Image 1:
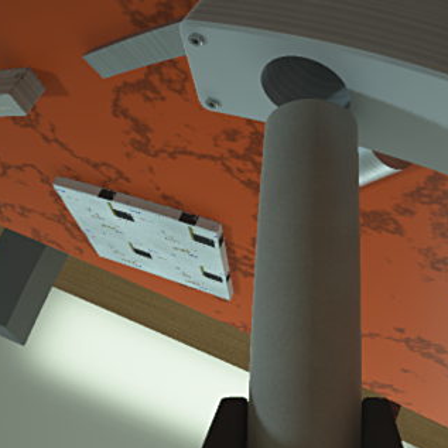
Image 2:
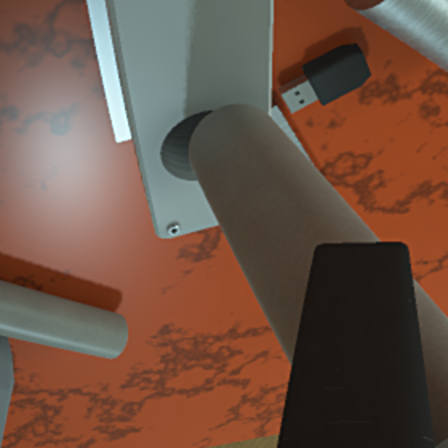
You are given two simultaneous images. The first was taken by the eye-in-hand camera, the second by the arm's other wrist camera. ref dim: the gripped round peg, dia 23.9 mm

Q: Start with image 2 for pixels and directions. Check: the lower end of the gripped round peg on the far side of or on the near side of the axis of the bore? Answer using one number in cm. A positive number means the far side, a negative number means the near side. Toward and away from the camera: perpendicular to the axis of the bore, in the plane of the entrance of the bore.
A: -0.26
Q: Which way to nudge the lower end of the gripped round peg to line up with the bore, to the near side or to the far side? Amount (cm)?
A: Far side, 0.26 cm
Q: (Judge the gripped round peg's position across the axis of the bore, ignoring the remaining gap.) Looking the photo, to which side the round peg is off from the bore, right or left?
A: Right
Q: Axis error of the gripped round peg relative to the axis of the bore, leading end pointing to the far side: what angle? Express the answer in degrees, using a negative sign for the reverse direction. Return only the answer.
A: 19
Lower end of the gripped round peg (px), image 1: (311, 124)
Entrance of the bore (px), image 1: (305, 91)
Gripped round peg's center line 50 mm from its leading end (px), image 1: (307, 297)
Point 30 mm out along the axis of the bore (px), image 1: (258, 176)
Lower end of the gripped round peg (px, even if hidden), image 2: (233, 145)
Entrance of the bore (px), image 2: (206, 147)
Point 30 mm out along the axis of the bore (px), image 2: (237, 232)
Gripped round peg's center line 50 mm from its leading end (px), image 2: (301, 246)
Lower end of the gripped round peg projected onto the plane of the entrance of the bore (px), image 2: (227, 131)
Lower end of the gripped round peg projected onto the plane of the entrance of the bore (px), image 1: (319, 109)
